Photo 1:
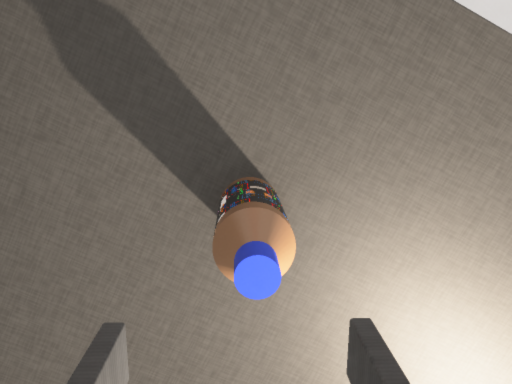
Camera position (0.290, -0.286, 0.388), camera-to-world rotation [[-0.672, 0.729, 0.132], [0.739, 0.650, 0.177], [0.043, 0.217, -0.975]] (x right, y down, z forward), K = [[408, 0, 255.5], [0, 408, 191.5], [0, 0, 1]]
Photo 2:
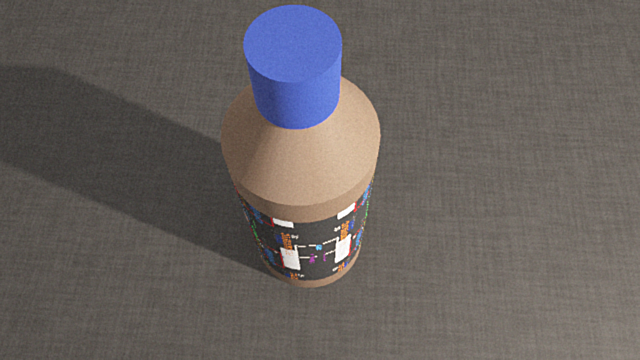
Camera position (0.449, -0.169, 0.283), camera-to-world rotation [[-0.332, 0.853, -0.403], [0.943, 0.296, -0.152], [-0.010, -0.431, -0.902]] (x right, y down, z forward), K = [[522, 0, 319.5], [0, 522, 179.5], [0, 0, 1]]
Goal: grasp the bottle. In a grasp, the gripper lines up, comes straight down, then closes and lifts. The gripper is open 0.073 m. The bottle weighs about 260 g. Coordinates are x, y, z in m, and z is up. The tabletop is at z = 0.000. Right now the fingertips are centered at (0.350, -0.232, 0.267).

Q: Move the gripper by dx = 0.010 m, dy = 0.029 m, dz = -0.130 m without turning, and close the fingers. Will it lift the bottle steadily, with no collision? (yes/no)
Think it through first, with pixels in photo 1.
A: Open fingertips: (206, 269) and (317, 267)
Their height above the table: 0.138 m
Way in: clear.
The fingers overlap it by 0.028 m from their tips.
Width at the pads: 0.030 m
Once gripped, the pads press on it about 20° from head-on.
Weight: about 260 g
Center of mass: (252, 227), 0.006 m horizontally from the middle of where it's gripped
The pads can hold that.
Answer: yes
